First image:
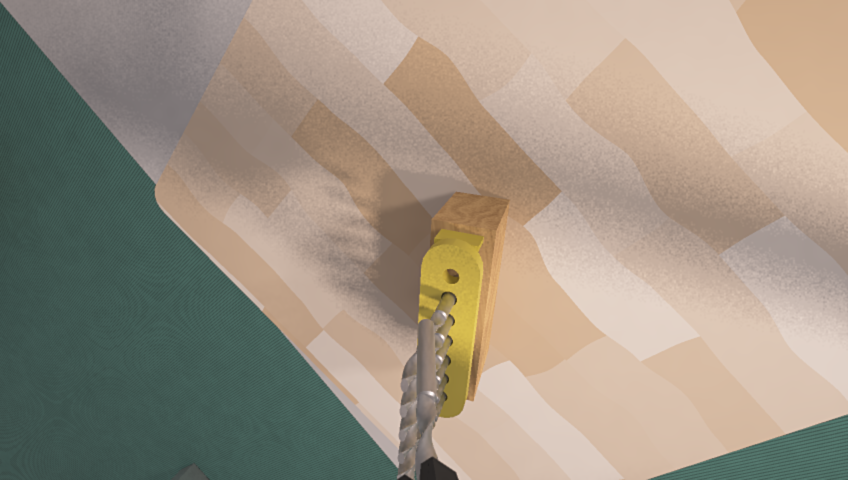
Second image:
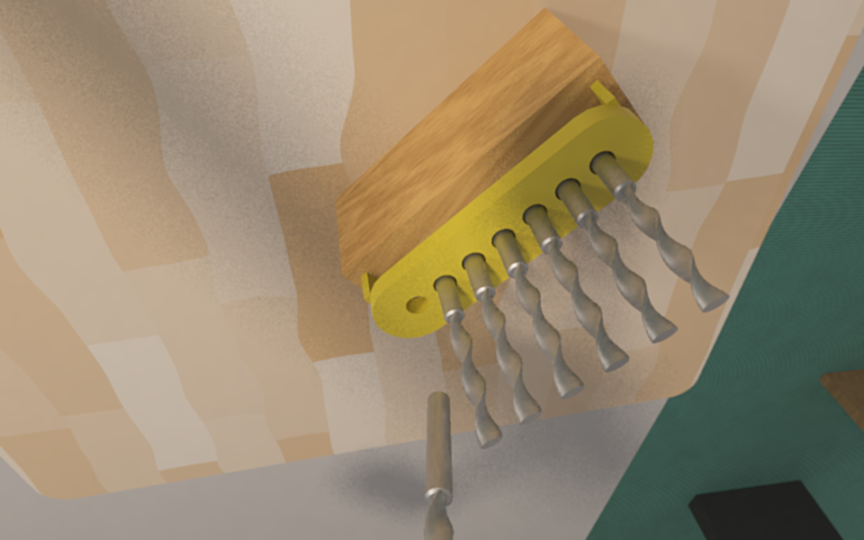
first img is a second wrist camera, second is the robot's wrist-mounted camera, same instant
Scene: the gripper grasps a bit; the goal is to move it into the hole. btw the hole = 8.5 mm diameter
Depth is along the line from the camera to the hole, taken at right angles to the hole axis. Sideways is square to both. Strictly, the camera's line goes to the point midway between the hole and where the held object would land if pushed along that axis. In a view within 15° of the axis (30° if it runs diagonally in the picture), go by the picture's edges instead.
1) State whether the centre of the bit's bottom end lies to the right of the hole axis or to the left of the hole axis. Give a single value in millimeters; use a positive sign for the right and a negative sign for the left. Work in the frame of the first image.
1
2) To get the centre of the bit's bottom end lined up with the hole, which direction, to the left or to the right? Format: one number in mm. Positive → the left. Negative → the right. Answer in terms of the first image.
1
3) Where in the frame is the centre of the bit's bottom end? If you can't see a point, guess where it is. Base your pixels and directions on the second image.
(438, 398)
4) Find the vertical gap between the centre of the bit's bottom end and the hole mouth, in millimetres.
41 mm
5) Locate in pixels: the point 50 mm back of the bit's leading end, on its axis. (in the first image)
(426, 435)
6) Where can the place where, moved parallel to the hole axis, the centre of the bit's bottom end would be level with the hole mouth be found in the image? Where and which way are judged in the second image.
(417, 303)
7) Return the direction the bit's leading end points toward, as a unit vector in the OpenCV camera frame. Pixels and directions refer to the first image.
[0.01, -0.43, 0.90]
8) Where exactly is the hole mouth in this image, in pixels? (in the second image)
(417, 305)
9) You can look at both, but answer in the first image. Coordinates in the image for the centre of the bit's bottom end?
(426, 324)
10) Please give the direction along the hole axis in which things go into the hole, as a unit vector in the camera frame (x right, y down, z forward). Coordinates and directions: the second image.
[-0.18, -0.65, 0.74]
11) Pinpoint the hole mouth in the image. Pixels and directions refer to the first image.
(450, 276)
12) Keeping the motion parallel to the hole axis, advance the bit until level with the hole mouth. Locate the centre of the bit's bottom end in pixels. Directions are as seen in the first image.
(452, 277)
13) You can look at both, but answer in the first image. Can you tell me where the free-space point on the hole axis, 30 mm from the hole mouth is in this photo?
(432, 309)
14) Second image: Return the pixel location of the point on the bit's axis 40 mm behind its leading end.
(438, 509)
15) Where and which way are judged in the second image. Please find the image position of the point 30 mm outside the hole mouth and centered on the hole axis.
(432, 372)
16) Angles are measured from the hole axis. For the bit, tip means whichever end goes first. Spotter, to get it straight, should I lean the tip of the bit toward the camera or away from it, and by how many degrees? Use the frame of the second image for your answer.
Toward the camera, 17°
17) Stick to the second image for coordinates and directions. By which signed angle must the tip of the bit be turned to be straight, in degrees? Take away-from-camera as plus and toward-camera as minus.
-17°
